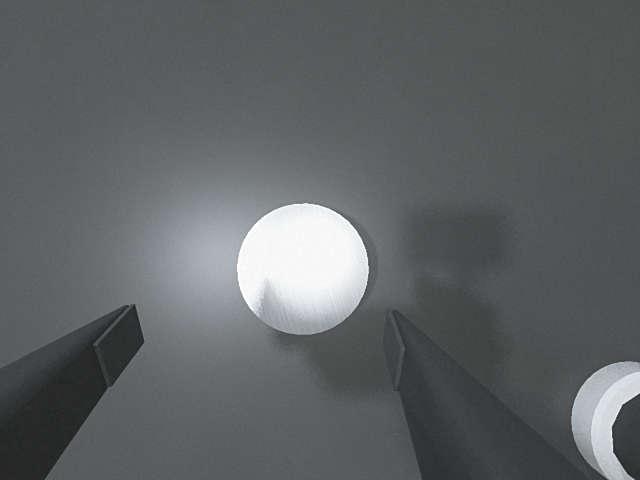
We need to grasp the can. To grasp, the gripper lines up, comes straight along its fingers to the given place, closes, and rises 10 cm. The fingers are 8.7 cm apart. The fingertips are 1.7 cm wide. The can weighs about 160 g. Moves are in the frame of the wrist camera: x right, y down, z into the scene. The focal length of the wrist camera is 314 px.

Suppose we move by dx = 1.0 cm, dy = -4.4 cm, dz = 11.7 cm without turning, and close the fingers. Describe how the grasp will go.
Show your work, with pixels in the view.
Open fingertips: (246, 219) and (365, 222)
Their height above the table: 1.1 cm
Way in: clear.
The fingers overlap it by 3.1 cm from their tips.
Width at the pads: 7.7 cm
Once gripped, the pads press on it about 15° from head-on.
Weight: about 160 g
Center of mass: (304, 267)
The pads can hold that.
Answer: It's held firmly, and lifts cleanly.
